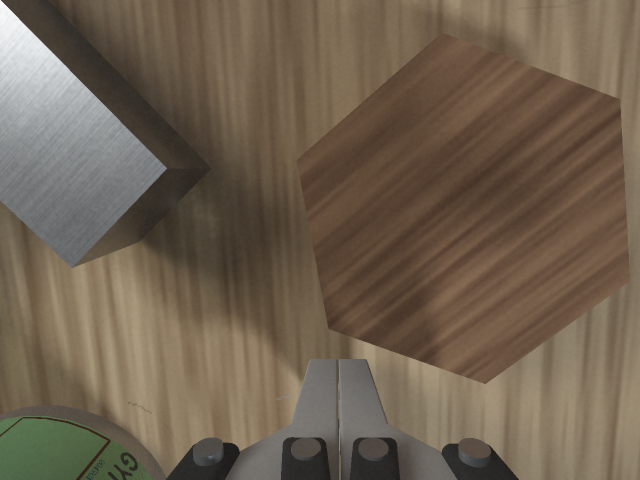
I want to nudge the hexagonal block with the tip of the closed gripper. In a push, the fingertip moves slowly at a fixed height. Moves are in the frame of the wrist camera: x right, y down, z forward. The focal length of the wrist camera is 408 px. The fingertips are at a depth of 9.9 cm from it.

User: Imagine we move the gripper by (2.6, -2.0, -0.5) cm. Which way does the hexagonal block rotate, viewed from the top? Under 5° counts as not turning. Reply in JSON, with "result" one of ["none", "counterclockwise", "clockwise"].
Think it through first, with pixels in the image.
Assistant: The push goes from (338, 390) to (450, 310).
In the image, it goes mostly right.
The center of mass is at (446, 213). Projected to the push's height, it's at (442, 211).
The push's line passes below the center of mass.
Pushing right, below the center of mass, turns it counterclockwise.
Answer: {"result": "counterclockwise"}

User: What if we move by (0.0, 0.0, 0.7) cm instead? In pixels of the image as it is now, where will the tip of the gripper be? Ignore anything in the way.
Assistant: (337, 380)

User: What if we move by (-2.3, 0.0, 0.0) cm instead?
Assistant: (243, 390)
